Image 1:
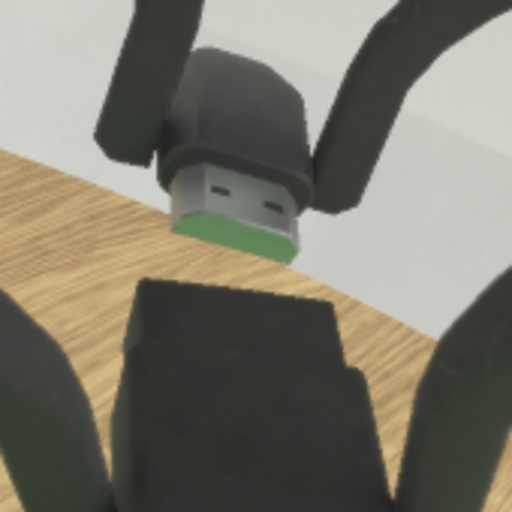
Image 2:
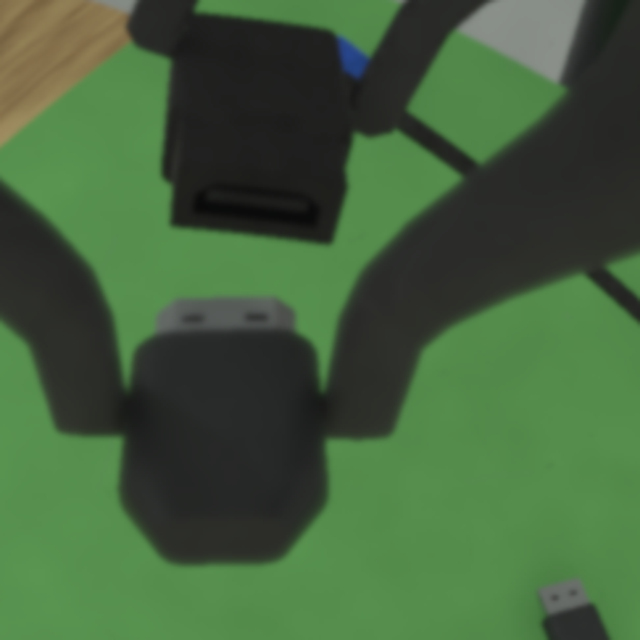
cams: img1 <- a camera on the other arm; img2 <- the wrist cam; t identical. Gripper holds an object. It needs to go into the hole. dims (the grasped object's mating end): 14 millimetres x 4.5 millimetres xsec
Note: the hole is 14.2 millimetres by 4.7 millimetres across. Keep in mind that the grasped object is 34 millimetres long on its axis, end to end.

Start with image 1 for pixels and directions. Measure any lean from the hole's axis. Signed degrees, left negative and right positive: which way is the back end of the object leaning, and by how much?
+3°
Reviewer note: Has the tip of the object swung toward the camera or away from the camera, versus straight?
The tip has swung 5° away from the camera.
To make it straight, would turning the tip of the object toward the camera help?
Yes
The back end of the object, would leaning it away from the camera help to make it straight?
Yes
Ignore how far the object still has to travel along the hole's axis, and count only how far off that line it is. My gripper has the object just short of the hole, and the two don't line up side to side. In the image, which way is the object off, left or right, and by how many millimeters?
Right, 2.4 mm
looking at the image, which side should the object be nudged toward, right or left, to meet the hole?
left
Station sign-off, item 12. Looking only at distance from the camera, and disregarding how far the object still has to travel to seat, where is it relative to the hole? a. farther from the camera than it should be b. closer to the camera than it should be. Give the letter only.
a
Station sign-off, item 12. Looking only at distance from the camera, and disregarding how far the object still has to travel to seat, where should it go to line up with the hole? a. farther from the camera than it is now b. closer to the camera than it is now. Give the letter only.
b
